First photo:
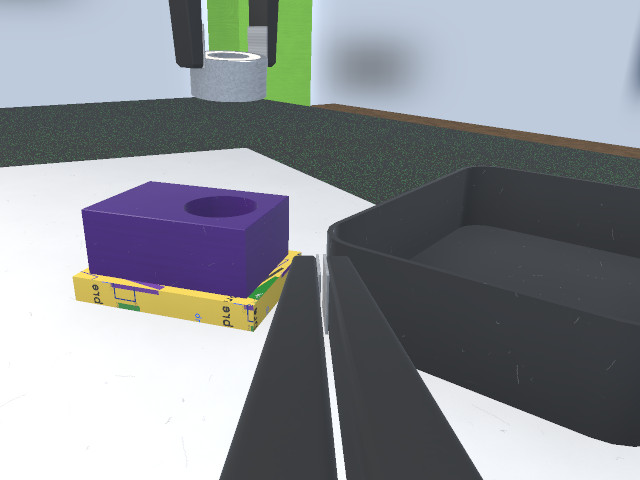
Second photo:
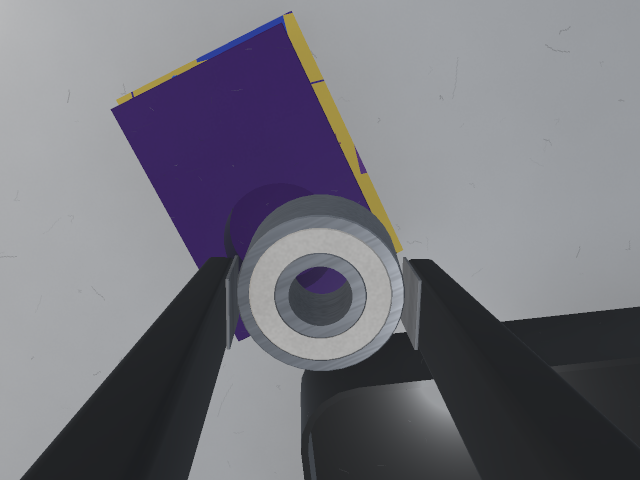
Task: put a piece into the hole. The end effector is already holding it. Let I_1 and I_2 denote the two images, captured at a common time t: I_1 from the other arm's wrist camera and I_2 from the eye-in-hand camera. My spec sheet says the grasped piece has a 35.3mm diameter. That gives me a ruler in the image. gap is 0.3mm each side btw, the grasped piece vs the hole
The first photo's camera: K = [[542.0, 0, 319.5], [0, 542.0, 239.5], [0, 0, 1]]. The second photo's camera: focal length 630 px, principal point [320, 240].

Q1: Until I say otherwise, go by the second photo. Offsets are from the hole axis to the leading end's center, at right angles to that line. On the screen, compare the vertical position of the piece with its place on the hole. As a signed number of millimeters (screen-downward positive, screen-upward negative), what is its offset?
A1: -5.0 mm

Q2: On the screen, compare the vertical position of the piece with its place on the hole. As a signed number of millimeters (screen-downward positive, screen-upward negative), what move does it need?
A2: +5.0 mm

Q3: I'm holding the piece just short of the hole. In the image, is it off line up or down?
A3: up

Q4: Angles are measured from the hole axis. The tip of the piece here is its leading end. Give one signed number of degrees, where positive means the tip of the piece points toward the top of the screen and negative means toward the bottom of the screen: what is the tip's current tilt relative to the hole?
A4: 5

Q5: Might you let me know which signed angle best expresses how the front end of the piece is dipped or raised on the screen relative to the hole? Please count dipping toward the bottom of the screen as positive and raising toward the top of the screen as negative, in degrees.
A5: -5°

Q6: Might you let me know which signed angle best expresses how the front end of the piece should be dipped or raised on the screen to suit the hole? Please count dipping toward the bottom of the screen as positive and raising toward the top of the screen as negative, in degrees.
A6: +5°

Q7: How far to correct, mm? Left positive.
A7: 11.1 mm

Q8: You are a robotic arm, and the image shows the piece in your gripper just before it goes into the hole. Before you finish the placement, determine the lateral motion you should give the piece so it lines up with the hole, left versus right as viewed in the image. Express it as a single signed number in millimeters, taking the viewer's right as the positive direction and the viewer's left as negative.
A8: -11.1 mm

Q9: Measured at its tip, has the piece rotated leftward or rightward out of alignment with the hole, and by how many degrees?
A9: Rightward, 3°

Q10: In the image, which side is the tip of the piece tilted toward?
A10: Right
